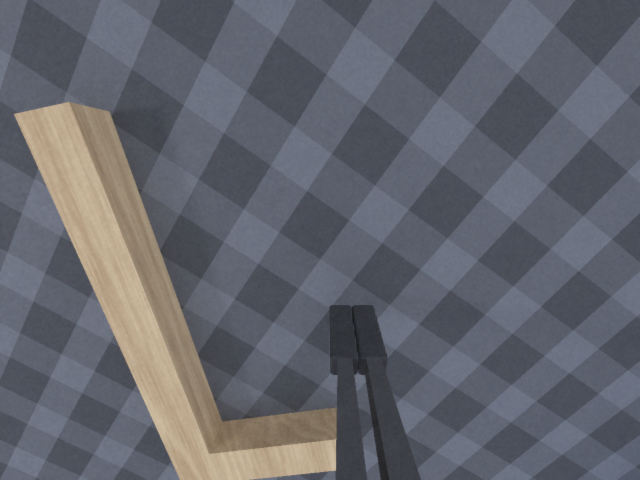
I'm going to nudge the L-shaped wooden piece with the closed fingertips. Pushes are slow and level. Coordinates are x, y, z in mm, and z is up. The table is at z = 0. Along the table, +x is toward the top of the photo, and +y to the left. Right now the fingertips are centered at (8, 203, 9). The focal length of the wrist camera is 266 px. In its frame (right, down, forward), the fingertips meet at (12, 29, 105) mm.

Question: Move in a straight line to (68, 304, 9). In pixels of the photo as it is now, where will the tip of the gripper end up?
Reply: (58, 152)

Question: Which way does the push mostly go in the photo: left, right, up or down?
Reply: left

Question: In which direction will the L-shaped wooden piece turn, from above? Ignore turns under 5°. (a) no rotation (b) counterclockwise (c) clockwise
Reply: b

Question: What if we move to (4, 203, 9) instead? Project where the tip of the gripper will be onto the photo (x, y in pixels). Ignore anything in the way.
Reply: (350, 322)
